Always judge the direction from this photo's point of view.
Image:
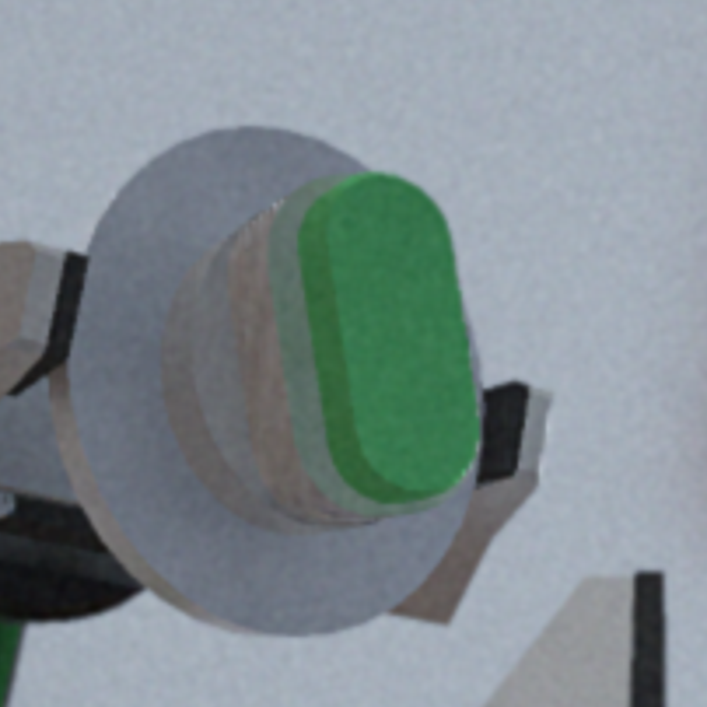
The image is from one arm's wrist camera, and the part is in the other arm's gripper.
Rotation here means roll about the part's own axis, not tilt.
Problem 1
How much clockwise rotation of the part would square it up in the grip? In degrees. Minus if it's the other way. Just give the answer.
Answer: +19.9

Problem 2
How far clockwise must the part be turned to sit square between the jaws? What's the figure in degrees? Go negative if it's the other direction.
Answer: +19.9
